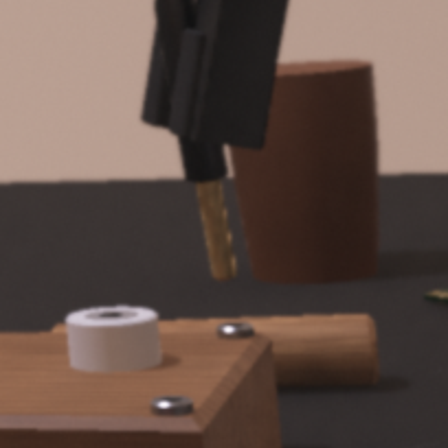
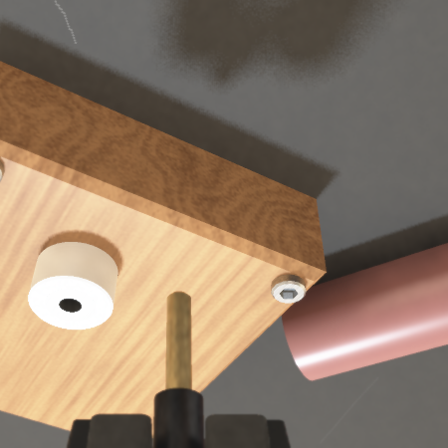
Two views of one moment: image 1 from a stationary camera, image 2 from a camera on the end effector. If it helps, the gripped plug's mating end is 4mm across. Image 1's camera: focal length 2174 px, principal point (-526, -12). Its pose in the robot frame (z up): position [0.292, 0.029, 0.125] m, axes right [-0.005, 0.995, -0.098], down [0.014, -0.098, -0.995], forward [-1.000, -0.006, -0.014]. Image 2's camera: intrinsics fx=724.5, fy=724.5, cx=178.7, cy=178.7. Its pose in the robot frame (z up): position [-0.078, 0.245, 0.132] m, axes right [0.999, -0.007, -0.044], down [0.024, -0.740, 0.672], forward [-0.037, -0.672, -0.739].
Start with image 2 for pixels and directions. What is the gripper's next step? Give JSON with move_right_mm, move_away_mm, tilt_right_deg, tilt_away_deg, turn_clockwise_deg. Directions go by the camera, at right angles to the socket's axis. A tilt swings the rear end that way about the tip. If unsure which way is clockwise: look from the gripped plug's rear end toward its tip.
{"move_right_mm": -18.7, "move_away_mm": 17.3, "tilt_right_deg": -3, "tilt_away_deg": -5, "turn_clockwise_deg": 0}
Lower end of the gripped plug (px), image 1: (225, 278)
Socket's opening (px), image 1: (111, 315)
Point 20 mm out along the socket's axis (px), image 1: (101, 206)
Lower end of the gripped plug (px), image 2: (179, 295)
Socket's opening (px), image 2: (70, 305)
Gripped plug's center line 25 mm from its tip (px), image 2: (178, 445)
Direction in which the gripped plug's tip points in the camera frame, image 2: [0.00, -0.74, 0.67]
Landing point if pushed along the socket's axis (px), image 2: (181, 256)
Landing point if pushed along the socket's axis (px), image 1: (230, 327)

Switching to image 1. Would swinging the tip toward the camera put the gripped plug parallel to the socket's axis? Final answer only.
Yes

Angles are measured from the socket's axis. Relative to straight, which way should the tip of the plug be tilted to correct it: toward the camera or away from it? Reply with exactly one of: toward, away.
toward
